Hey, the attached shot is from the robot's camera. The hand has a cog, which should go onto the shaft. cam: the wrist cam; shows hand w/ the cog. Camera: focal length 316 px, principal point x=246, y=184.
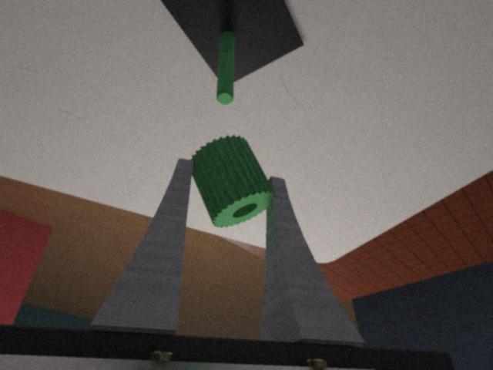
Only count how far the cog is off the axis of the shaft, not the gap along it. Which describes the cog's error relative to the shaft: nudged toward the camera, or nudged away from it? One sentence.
It's nudged toward the camera.
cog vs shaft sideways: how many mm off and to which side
1.3 mm, left
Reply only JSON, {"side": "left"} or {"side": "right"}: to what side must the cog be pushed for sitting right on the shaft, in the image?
{"side": "right"}
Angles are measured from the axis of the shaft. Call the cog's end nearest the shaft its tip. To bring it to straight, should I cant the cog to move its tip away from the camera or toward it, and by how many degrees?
Tip away from the camera, 11.4°
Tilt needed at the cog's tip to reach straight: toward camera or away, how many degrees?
Away, 11.4°
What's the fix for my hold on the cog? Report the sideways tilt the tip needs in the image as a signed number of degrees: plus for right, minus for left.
24.7°
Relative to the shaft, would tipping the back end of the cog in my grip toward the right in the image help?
No
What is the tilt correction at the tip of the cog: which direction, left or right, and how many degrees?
Right, 24.7°
